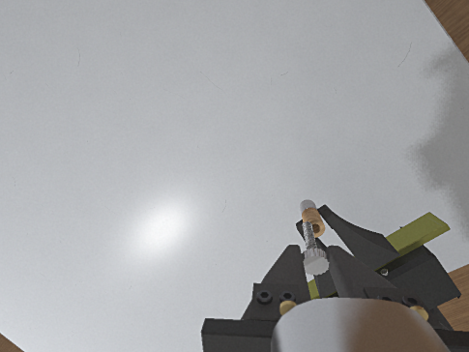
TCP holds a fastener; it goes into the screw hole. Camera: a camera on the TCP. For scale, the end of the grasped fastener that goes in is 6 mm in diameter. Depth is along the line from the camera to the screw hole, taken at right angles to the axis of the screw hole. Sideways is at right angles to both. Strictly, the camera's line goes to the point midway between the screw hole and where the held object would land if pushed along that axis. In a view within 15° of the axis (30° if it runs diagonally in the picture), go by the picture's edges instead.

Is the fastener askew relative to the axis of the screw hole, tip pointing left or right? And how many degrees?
right, 4°

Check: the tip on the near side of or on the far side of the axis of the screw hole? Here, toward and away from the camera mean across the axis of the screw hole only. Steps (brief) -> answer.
Tip at [307, 225], screw hole at [315, 228]
Gap along the axis ≈ 0.8 mm
Pushed straight in, it lands at [306, 224]
Its miss has a component of 6.4 px to the near side
Scale that way ≈ 1.44 px/mm
Offset = 6.4 / 1.44 = 4.4 mm
=> near side

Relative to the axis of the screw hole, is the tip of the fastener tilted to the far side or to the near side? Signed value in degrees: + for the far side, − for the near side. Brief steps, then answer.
Tip at [307, 225]
30 mm back along its center line: [314, 262]
If it were straight, that would be at [315, 252]
The difference has a component of 10.7 px to the far side
At about 1.71 px/mm, that's 10.7 / 1.71 = 6.3 mm
Its rear end leans asin(6.3 / 30) = 12° that way, so its tip points to the near side
=> -12
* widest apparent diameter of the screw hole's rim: 11 px
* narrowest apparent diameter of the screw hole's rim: 9 px
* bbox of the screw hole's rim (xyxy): [309, 223, 320, 233]
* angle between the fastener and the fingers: 14°
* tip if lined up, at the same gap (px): [315, 229]
